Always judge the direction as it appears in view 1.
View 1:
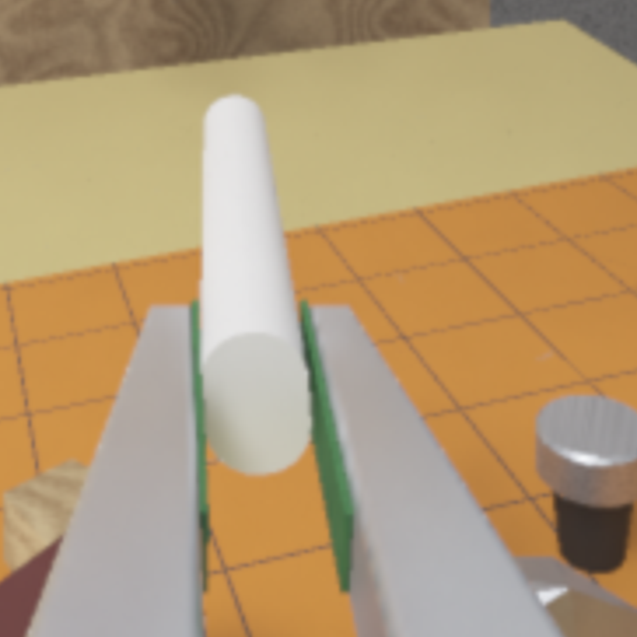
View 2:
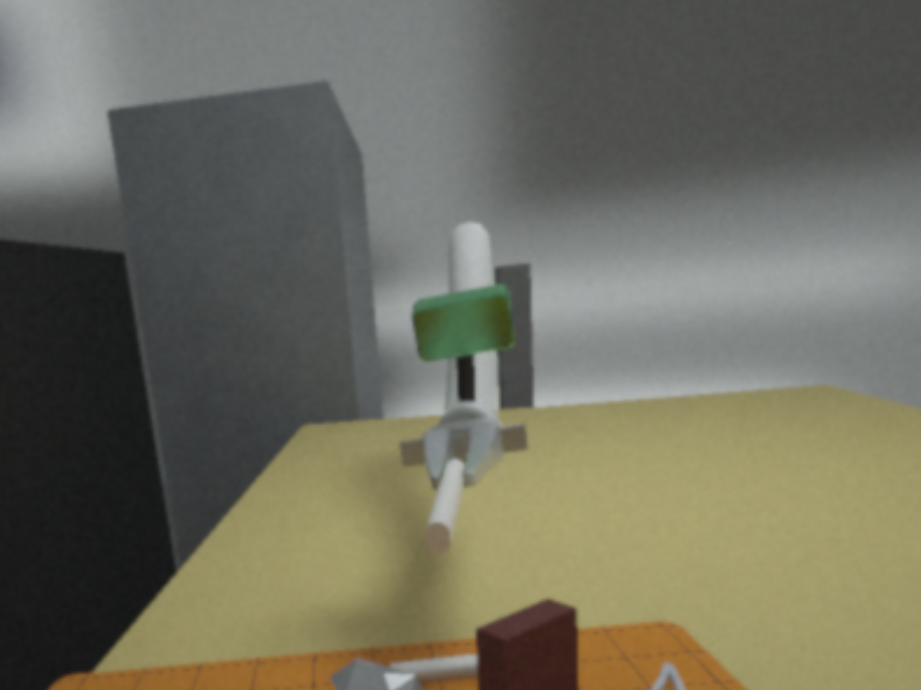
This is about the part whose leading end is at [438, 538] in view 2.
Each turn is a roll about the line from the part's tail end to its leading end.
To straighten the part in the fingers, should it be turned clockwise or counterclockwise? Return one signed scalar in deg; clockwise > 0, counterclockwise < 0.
5
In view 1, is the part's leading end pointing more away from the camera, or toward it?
away
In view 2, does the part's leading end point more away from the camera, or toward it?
toward
